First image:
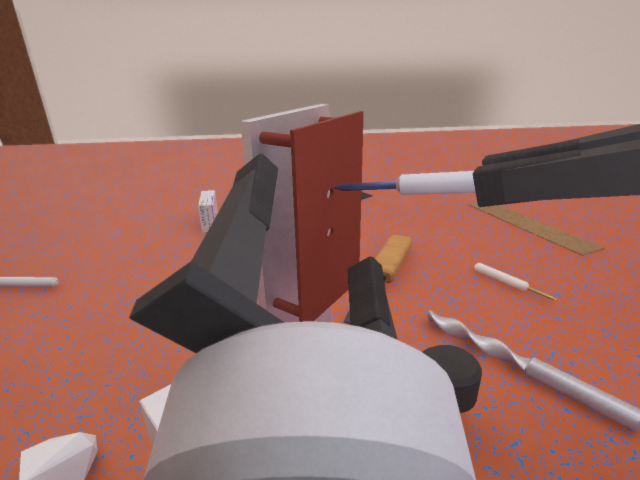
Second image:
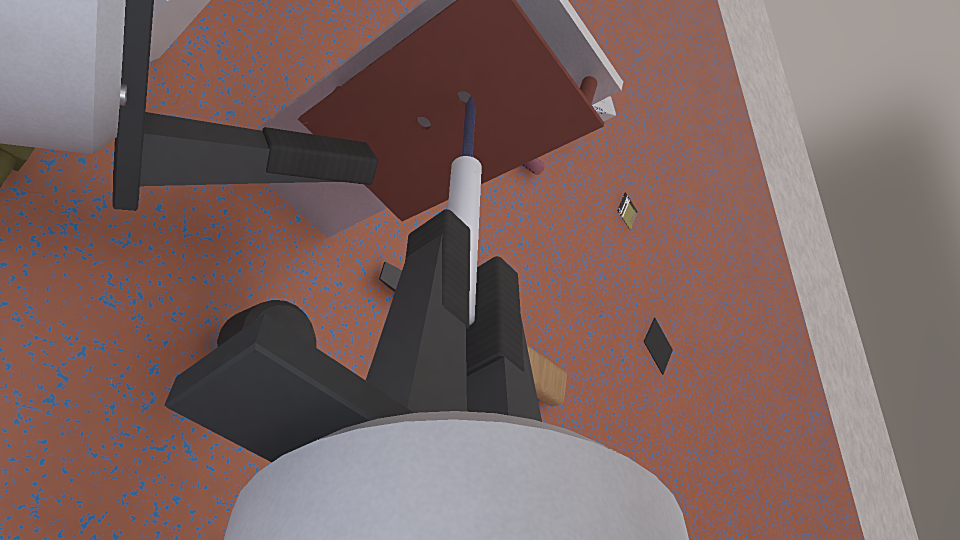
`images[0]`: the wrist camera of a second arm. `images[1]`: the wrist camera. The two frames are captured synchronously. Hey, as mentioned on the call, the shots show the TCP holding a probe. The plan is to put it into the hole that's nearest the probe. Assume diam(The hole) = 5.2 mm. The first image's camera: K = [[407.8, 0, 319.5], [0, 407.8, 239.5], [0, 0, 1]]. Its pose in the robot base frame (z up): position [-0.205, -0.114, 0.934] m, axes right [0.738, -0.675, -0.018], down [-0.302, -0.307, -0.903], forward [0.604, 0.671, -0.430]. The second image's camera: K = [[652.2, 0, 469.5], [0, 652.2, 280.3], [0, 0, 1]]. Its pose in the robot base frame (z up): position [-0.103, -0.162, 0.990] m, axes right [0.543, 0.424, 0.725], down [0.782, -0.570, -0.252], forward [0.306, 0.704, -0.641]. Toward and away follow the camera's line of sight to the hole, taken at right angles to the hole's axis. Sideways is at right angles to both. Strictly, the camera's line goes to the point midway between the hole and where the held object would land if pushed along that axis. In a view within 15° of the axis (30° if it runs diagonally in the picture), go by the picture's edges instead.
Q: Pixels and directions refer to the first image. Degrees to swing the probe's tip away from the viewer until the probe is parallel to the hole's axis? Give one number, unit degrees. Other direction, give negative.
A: 8
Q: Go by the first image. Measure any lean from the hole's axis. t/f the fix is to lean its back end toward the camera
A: true
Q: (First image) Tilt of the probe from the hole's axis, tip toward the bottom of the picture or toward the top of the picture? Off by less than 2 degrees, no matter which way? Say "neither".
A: down
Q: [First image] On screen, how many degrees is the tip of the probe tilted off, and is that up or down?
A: 12°, down
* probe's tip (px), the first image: (332, 187)
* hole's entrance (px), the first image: (330, 194)
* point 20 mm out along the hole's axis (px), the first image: (370, 202)
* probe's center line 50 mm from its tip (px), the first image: (451, 182)
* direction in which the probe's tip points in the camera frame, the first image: [-0.91, -0.01, 0.41]
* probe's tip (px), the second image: (471, 96)
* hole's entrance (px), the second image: (464, 98)
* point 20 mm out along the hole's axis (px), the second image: (444, 138)
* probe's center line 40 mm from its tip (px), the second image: (464, 191)
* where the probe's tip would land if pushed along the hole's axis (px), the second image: (472, 94)
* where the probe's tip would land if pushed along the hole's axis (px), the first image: (330, 187)
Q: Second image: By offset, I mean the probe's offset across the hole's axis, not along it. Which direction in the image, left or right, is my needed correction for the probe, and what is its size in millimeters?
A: Left, 1.5 mm
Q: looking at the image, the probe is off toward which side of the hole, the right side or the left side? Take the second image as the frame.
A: the right side
